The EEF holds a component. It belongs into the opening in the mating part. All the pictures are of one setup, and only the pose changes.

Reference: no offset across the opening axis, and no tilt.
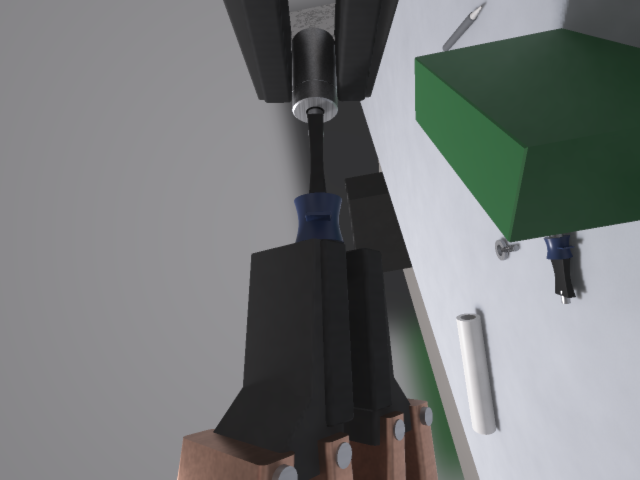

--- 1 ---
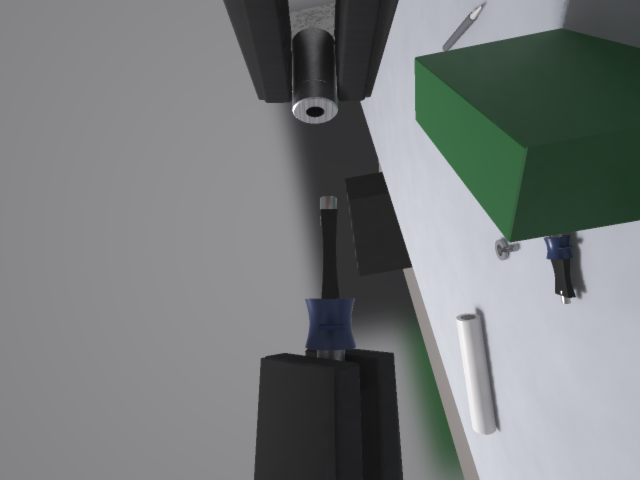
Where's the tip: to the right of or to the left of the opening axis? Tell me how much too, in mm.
3 mm right

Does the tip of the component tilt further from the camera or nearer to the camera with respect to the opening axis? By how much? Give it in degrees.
4° nearer

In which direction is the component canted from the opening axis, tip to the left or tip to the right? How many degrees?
1° right

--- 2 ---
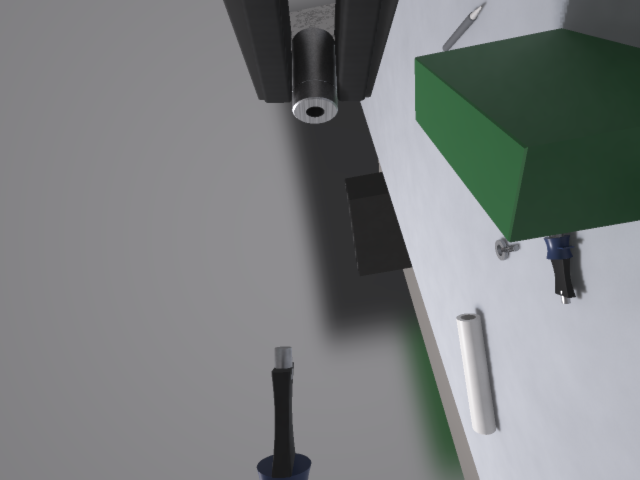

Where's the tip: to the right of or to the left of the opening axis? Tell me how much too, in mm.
10 mm left

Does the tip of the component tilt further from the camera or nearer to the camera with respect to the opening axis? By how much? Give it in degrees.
4° nearer

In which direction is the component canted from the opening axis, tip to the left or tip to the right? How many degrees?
0°

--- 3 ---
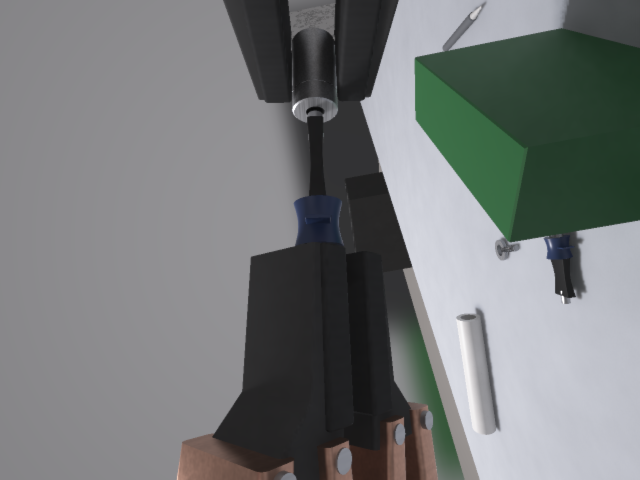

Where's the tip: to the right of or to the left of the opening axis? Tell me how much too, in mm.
0 mm

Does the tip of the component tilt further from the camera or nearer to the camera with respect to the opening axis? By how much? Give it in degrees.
0°

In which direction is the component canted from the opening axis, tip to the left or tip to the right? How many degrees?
0°

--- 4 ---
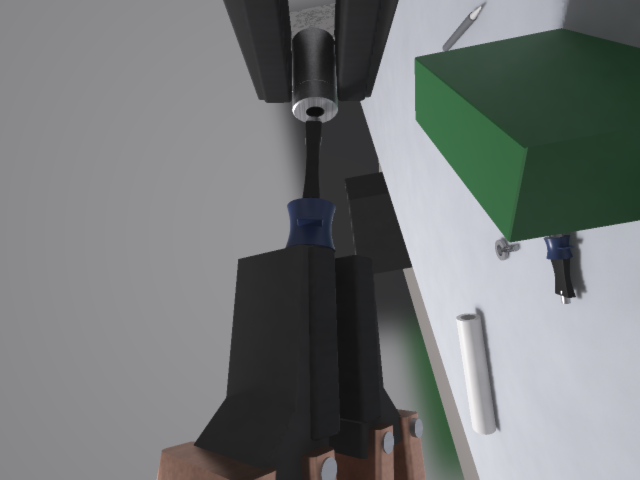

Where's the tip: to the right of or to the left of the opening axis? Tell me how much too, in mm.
0 mm

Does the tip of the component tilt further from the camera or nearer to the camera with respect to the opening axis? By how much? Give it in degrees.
4° further

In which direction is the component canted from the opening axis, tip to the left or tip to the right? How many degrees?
3° right

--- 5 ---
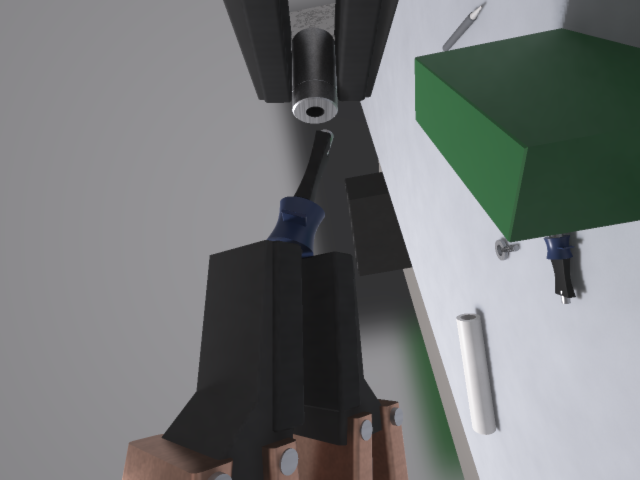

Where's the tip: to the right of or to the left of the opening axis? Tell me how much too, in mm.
3 mm right

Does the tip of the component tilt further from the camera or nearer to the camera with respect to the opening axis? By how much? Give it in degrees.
10° further

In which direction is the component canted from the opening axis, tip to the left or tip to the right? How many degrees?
16° right

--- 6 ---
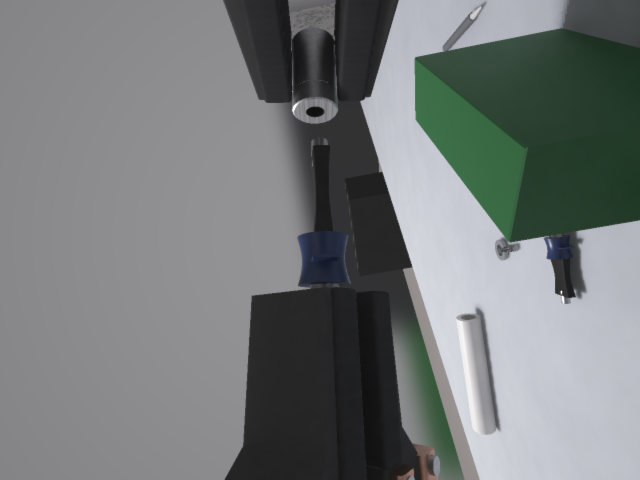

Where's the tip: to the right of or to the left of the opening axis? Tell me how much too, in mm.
1 mm right

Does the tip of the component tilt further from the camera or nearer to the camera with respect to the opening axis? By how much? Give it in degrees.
0°

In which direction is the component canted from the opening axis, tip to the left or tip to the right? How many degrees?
0°
